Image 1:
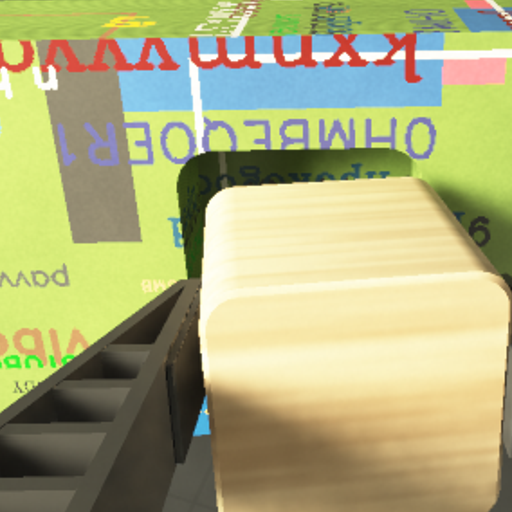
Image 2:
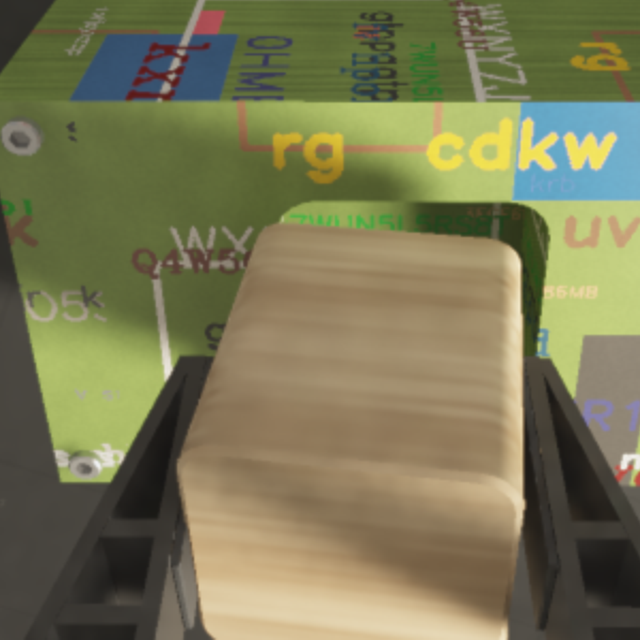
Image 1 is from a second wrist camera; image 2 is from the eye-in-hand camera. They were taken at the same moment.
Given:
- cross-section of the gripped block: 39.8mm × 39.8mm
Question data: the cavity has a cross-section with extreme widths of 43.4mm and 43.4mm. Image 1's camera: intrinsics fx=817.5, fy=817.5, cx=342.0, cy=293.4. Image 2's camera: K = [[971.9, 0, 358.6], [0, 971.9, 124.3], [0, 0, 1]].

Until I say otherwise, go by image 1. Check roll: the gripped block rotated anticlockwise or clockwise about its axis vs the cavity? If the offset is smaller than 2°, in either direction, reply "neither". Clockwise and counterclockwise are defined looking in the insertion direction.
neither

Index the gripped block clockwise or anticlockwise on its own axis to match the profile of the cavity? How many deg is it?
0°

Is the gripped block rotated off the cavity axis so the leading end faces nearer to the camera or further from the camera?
Further

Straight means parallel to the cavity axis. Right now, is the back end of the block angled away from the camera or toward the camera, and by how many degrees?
Toward the camera, 4 degrees

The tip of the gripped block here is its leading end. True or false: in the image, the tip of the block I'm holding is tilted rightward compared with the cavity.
False

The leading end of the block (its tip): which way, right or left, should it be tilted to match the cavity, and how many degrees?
Right, 7°

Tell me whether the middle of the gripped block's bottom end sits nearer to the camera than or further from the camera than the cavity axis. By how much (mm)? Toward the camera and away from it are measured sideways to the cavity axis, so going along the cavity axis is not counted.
1.7 mm further
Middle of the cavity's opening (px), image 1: (303, 262)
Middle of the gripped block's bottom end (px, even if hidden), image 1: (325, 287)
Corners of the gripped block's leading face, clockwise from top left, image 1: (207, 191), (432, 178), (427, 371), (226, 388)
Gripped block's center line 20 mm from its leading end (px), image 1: (339, 339)
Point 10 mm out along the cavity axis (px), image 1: (301, 287)
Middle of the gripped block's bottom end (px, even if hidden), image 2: (385, 327)
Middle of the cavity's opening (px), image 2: (409, 311)
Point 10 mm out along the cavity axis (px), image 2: (412, 353)
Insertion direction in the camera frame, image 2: [0.01, -0.48, 0.88]
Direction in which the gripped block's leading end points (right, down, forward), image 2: [0.13, -0.52, 0.84]
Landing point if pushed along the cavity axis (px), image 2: (385, 301)
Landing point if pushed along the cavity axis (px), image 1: (325, 272)

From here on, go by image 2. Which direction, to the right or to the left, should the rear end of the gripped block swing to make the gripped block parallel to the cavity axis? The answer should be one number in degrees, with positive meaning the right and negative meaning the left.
7

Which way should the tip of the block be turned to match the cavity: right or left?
Left
